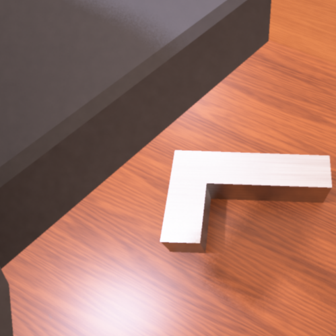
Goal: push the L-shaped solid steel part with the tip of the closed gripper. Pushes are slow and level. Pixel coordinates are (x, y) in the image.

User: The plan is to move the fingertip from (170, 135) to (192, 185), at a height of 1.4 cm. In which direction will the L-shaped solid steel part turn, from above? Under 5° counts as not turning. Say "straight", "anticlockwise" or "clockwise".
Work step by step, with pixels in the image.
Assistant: In the image, it goes mostly down.
The center of mass is at (234, 188).
The push's line passes left of the center of mass.
Pushing down, left of the center of mass, turns it counterclockwise.
Answer: anticlockwise
